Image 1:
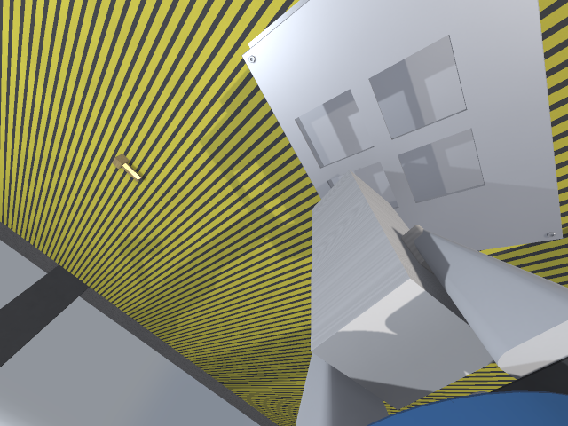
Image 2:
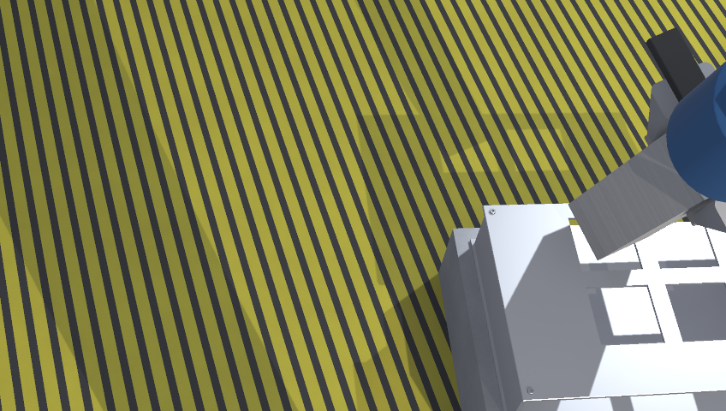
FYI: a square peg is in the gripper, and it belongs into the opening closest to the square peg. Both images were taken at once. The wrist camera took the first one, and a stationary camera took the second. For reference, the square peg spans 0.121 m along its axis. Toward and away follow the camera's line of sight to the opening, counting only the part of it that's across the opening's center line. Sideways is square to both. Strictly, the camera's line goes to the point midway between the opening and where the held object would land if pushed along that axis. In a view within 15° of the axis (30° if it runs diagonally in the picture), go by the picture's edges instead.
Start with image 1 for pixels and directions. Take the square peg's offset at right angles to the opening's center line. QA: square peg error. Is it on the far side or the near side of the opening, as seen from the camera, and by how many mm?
Far side, 4.4 mm

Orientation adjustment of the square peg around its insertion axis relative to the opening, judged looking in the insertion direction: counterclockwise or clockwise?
clockwise

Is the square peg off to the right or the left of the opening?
It's off to the left.

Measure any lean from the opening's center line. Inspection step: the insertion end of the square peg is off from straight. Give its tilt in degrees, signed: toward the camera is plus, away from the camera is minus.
-14°

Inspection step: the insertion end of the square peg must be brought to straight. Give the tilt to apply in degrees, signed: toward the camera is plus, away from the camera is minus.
14°

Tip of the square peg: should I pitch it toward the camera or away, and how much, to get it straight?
Toward, 14°

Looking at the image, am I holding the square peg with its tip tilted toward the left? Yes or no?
Yes

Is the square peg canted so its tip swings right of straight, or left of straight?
Left
